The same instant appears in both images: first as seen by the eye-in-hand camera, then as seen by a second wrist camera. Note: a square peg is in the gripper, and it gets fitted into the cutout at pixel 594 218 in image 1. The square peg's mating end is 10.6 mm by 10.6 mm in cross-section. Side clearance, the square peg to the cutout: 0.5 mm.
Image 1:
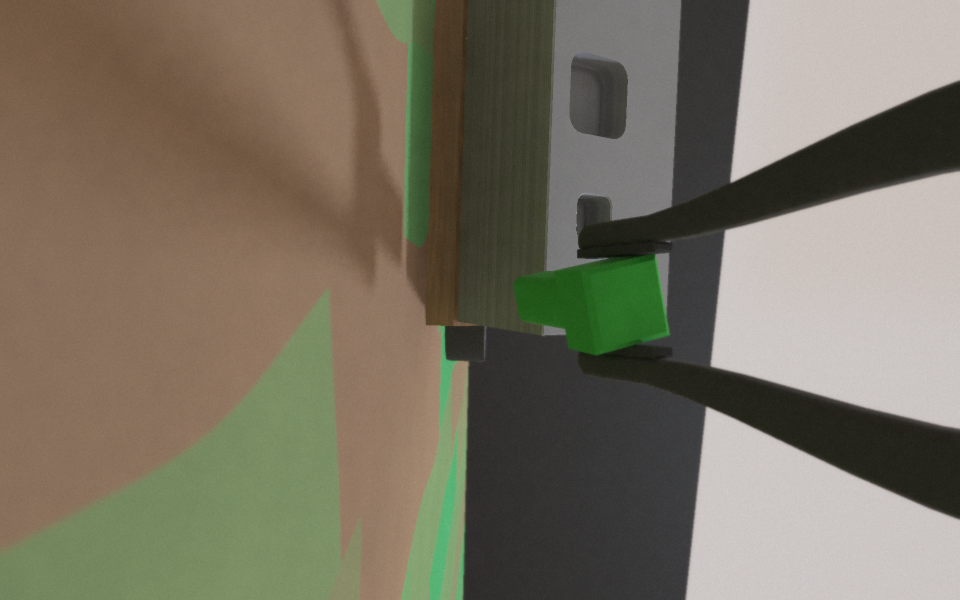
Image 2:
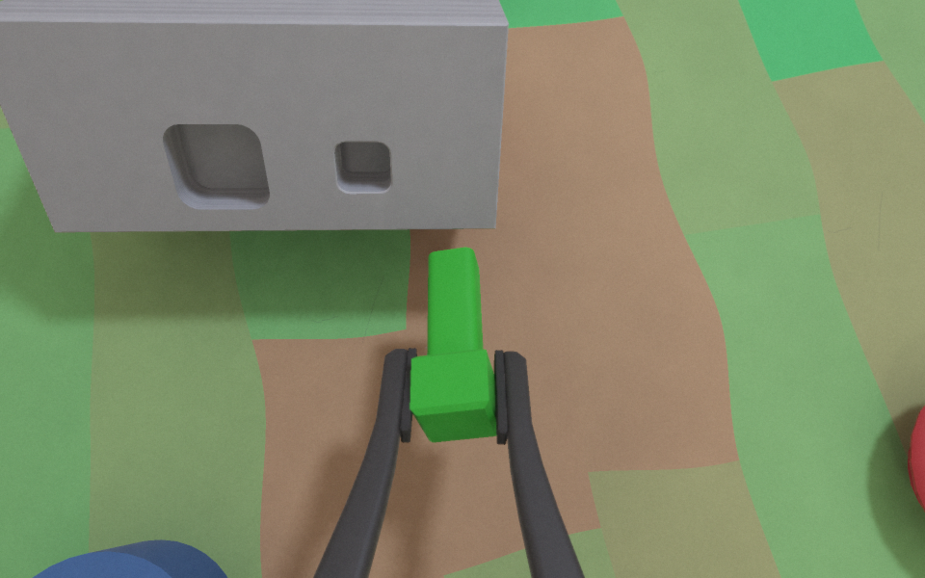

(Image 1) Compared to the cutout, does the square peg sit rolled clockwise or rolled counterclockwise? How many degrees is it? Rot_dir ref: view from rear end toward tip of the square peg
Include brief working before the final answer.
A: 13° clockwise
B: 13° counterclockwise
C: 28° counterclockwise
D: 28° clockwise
Across its tip, its midline runs from (533, 273) to (541, 318)
Matched to the cutout, that would run from (537, 273) to (536, 319)
So it's rolled about 13° counterclockwise
Answer: B

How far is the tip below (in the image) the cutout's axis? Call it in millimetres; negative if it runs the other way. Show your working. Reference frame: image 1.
Tip at (537, 296), cutout at (594, 218)
Gap along the axis ≈ 4.9 mm
Pushed straight in, it lands at (524, 295)
Its miss has a component of 77.3 px down in the image
Scale that way ≈ 4.11 px/mm
Offset = 77.3 / 4.11 = 18.8 mm
Answer: 18.8

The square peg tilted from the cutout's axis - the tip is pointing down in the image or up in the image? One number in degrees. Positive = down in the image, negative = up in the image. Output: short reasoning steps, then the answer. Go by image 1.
Tip at (537, 296)
30 mm back along its center line: (600, 301)
If it were straight, that would be at (637, 305)
The difference has a component of 4.9 px up in the image
At about 5.29 px/mm, that's 4.9 / 5.29 = 0.9 mm
Its rear end leans asin(0.9 / 30) = 2° that way, so its tip points down in the image
Answer: 2

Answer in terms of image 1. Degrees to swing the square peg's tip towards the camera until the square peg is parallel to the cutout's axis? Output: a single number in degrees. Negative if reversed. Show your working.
If it were straight, the square peg would be seen about 39° from end-on
It's seen about 23° from end-on
Its rear end leans 39 - 23 = 16° towards the camera, so its tip points away from the camera
Answer: 16

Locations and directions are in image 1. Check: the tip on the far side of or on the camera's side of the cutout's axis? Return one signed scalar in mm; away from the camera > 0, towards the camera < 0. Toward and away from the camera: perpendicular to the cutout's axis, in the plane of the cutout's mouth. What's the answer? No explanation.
-22.3

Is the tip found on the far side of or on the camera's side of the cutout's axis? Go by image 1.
Camera's side

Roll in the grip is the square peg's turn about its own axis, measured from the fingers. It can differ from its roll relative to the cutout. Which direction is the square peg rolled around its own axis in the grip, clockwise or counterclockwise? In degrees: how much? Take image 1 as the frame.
Counterclockwise, 12°

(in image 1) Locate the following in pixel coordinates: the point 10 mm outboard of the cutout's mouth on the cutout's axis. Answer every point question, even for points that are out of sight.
(624, 216)

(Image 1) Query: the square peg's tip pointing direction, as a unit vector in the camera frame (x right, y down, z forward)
[-0.31, -0.04, 0.95]

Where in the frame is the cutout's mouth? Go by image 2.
(363, 168)

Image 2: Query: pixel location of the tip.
(454, 263)

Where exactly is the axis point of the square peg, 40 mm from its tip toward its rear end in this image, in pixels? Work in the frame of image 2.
(457, 426)

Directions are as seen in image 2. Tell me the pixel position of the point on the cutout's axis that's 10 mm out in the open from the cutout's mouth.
(359, 190)

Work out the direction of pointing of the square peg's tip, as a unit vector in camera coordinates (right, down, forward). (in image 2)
[-0.02, -0.80, 0.60]

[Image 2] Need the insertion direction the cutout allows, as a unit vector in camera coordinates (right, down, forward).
[-0.05, -0.60, 0.80]

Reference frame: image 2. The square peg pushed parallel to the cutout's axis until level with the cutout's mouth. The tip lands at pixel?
(453, 252)

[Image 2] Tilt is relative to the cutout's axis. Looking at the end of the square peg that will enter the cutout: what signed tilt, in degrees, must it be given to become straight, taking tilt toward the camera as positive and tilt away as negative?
-16°

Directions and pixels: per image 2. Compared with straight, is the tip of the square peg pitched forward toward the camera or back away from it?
The tip is pitched forward toward the camera.
